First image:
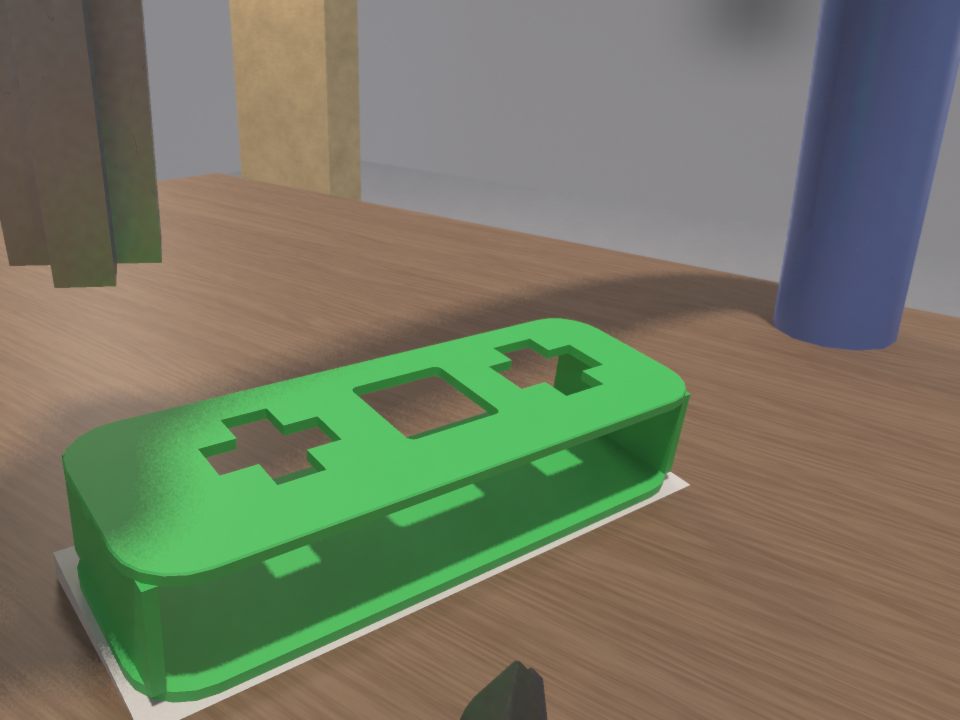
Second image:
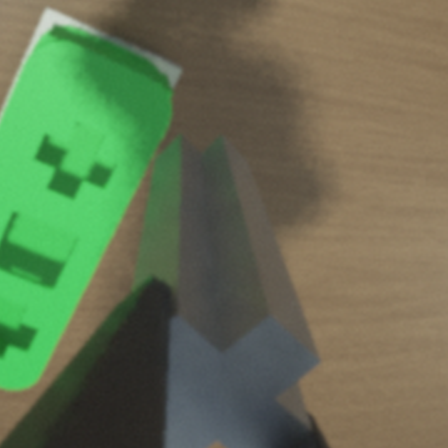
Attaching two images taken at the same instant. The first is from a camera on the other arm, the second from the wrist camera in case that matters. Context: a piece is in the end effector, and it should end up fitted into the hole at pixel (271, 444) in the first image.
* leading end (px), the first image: (89, 250)
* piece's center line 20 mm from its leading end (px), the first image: (77, 164)
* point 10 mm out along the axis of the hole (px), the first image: (271, 406)
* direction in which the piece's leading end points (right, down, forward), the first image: [-0.15, 0.80, 0.59]
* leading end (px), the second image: (200, 178)
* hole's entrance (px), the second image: (75, 161)
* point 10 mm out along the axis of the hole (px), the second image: (73, 172)
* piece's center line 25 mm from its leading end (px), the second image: (202, 202)
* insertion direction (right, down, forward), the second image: [-0.09, -0.28, 0.96]
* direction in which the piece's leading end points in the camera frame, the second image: [0.01, -0.16, 0.99]
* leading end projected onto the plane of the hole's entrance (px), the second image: (186, 137)
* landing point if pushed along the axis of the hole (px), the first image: (105, 403)
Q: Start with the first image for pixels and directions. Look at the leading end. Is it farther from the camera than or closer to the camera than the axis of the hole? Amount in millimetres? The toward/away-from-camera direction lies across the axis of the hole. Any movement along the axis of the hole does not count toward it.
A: 23.3 mm farther
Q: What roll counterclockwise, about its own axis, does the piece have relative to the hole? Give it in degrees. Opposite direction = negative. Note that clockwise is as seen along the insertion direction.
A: -20
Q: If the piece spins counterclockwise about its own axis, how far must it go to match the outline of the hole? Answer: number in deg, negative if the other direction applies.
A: 20
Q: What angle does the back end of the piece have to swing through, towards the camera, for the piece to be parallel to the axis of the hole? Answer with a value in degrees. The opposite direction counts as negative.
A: -9
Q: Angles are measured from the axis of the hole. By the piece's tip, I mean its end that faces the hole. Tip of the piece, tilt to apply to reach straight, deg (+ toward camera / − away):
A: 9°
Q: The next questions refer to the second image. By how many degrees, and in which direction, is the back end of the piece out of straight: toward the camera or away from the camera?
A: 8°, toward the camera
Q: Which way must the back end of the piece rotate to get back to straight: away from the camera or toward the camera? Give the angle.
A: Away from the camera, 8°
